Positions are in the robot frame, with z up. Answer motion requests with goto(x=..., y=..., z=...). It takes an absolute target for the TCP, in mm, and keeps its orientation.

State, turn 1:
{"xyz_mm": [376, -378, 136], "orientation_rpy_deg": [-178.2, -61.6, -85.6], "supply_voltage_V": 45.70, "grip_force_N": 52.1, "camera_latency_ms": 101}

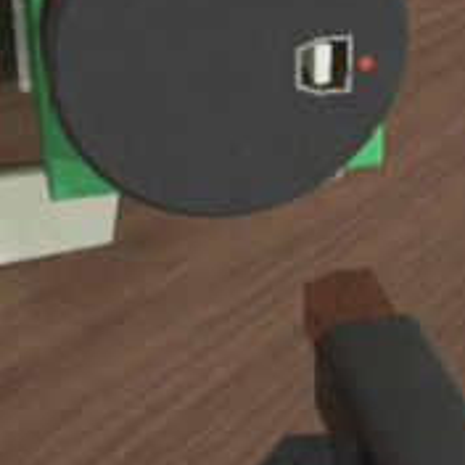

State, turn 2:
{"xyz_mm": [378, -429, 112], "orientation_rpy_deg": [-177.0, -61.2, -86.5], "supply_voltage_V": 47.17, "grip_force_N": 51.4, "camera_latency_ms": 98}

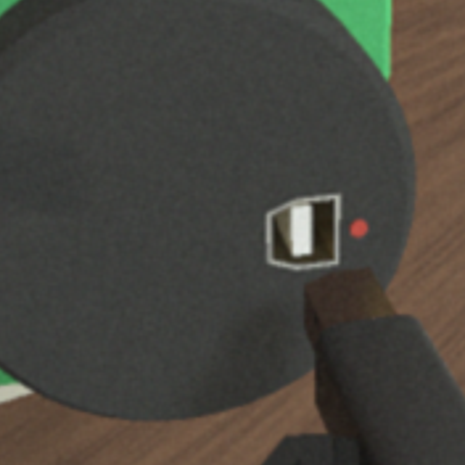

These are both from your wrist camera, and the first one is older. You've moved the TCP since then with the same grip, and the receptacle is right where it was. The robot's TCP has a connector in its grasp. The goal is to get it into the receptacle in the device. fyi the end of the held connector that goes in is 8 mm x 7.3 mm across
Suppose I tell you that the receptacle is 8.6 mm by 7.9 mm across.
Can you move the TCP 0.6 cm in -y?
goto(x=378, y=-435, z=112)
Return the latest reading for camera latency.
98 ms
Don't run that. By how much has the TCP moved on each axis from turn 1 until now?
[2, -51, -24]
